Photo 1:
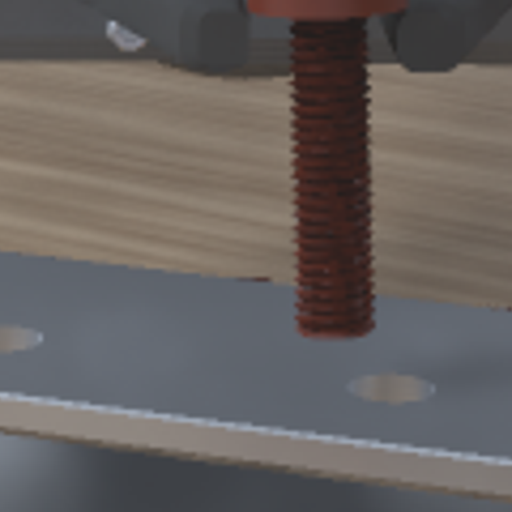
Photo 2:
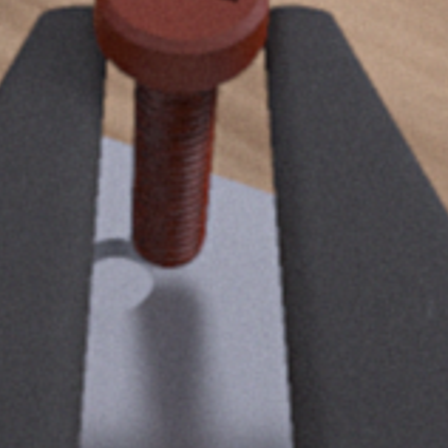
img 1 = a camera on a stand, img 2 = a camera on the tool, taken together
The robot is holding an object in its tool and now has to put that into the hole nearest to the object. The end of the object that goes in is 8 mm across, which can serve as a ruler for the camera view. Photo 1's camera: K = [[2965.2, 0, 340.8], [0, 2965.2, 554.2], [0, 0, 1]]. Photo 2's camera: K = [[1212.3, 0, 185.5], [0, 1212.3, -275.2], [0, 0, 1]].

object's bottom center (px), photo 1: (335, 330)
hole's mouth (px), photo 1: (391, 388)
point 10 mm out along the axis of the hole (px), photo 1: (394, 290)
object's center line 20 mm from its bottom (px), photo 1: (330, 127)
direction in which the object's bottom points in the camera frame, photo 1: [0.02, 0.94, 0.33]
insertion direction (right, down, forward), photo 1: [-0.03, 0.93, 0.37]
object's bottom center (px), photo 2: (168, 236)
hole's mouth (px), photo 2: (113, 274)
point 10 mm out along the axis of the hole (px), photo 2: (110, 212)
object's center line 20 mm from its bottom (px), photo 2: (175, 108)
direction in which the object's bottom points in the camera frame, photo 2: [-0.04, 0.83, 0.56]
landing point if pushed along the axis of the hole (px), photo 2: (168, 272)
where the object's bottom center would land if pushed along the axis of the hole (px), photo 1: (333, 388)
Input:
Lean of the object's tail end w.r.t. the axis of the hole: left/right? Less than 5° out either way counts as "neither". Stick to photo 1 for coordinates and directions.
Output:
neither
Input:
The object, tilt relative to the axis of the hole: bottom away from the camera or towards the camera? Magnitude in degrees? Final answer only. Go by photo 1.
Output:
3° towards
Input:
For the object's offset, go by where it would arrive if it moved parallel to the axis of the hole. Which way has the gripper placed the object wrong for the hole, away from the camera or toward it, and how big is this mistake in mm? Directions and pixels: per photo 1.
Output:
Toward the camera, 1 mm.
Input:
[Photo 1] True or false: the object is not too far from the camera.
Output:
True
